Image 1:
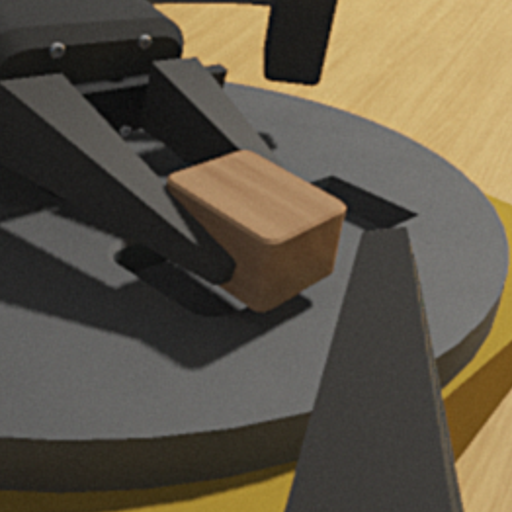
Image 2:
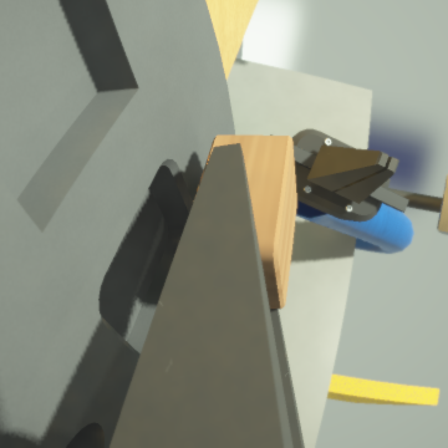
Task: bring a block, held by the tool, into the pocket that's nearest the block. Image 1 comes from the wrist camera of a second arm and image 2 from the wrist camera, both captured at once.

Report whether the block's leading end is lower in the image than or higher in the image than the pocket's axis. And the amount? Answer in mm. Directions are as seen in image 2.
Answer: higher, 15.9 mm
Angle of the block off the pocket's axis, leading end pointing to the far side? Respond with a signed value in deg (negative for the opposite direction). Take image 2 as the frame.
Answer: -5
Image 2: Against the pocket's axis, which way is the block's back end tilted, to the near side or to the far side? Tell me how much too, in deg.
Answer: far side, 5°
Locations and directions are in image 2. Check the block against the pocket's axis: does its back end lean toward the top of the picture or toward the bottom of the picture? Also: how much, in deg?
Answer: up, 2°
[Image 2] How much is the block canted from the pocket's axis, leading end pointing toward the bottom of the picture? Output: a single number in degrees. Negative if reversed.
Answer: 2
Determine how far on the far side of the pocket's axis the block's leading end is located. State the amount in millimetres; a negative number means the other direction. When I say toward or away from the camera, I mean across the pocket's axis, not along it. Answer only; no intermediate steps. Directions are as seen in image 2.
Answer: 10.6
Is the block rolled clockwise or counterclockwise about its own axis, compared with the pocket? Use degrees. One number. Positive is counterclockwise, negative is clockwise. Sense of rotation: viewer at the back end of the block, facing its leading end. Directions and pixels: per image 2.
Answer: 1
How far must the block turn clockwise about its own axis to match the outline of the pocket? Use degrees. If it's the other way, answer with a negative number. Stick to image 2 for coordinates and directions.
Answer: 1
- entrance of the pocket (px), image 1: (205, 261)
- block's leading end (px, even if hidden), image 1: (248, 259)
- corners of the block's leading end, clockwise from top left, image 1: (160, 246), (239, 213), (334, 272), (260, 315)
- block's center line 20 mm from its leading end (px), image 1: (255, 204)
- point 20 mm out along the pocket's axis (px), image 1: (210, 207)
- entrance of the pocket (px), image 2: (161, 264)
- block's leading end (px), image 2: (210, 218)
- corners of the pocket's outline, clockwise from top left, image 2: (170, 155), (204, 236), (157, 365), (95, 306)
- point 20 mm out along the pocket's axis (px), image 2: (224, 273)
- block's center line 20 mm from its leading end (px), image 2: (273, 221)
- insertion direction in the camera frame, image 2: [-0.95, -0.02, 0.30]
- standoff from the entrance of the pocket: 9.8 mm
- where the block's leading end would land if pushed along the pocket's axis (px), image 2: (182, 215)
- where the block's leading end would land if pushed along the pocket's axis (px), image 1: (245, 286)
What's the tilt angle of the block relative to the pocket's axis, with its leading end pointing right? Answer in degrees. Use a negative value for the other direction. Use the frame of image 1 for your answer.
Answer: -1
